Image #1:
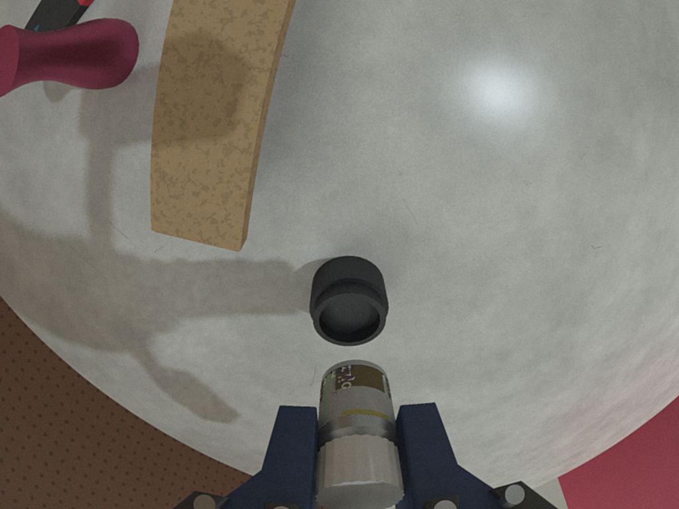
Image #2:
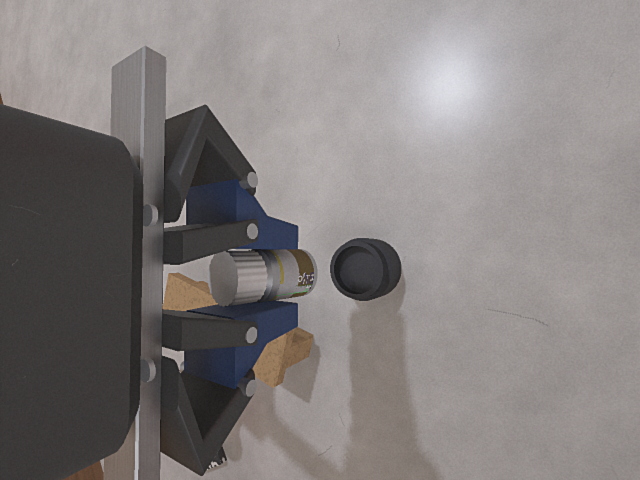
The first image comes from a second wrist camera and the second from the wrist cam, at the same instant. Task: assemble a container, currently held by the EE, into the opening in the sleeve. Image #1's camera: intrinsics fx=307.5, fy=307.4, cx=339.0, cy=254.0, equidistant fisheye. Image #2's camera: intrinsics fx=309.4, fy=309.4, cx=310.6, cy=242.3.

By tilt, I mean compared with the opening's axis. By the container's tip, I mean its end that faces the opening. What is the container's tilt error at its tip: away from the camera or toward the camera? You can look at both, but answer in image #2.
The tip is off by 10° toward the camera.
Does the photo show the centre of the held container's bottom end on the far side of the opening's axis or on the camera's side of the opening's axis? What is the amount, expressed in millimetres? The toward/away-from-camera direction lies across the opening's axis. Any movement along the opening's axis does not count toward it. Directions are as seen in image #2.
8.3 mm to the far side
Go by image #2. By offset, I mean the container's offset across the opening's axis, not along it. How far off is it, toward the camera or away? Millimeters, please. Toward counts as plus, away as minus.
-8.3 mm
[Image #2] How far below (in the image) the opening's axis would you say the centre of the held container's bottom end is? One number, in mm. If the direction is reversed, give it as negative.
-1.6
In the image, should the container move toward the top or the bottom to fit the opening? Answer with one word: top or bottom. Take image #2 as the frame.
bottom
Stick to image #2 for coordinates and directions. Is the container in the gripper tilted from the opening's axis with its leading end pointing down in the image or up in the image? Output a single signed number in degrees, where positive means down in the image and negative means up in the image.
+1
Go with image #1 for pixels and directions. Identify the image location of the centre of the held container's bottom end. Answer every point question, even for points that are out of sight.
[354, 379]
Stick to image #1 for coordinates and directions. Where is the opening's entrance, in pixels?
[349, 321]
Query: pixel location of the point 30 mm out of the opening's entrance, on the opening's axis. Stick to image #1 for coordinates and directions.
[351, 381]
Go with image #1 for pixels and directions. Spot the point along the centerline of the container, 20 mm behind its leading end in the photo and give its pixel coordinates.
[357, 431]
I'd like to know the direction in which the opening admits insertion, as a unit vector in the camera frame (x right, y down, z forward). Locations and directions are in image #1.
[0.00, -0.51, 0.86]
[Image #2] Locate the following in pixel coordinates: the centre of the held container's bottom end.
[303, 272]
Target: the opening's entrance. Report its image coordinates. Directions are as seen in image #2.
[355, 269]
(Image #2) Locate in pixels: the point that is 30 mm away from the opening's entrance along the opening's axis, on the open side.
[326, 273]
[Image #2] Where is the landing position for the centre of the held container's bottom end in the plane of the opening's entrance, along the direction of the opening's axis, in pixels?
[340, 268]
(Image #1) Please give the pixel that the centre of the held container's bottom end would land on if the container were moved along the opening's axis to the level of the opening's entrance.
[351, 306]
